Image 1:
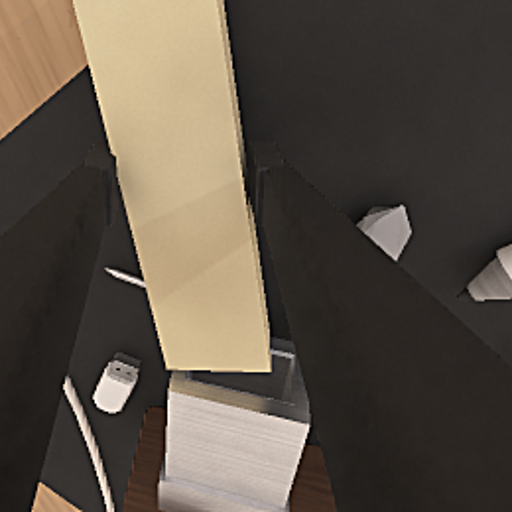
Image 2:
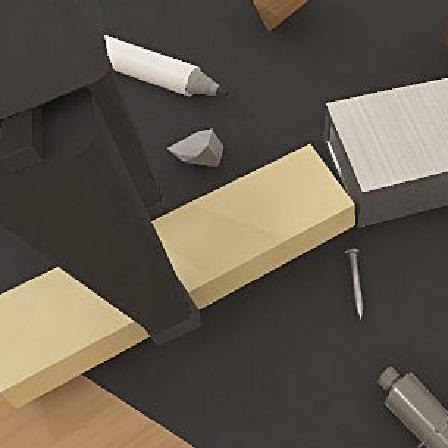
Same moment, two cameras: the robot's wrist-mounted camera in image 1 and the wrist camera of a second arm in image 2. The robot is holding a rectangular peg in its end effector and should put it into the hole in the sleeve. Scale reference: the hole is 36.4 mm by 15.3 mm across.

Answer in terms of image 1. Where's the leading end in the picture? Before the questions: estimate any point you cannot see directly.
(219, 350)
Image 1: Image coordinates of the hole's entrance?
(240, 366)
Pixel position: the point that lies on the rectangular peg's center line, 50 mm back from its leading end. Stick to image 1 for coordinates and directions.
(197, 239)
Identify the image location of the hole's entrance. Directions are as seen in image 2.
(341, 164)
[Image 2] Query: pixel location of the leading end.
(332, 183)
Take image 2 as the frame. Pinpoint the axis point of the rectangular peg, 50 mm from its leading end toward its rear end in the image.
(224, 239)
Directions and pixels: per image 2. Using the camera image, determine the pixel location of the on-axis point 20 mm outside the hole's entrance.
(296, 174)
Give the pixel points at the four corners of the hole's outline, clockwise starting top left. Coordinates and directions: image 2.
(329, 121), (356, 188), (353, 209), (327, 142)
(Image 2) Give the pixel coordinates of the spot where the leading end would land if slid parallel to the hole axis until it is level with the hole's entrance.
(347, 179)
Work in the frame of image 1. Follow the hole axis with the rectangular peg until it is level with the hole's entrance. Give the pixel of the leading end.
(218, 361)
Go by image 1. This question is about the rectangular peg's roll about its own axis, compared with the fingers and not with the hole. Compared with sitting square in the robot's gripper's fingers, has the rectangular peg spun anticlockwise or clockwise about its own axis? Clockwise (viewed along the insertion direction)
clockwise
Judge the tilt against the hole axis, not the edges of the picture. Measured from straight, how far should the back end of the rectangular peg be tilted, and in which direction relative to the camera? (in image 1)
4.1°, toward the camera
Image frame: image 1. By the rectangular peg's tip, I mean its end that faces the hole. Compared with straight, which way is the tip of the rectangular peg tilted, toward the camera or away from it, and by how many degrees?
Toward the camera, 4.1°
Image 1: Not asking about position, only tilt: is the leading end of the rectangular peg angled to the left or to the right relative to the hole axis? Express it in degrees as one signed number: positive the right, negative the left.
+12.8
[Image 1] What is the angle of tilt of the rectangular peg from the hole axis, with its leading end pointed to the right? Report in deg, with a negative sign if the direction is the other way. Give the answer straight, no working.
+12.8
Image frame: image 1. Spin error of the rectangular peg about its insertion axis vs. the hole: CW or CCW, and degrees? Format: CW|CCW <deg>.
CCW 3.4
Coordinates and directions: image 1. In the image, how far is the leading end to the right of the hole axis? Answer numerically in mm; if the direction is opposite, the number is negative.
-8.4
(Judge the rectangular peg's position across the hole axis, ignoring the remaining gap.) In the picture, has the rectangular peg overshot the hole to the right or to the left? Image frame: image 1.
It has overshot to the left.
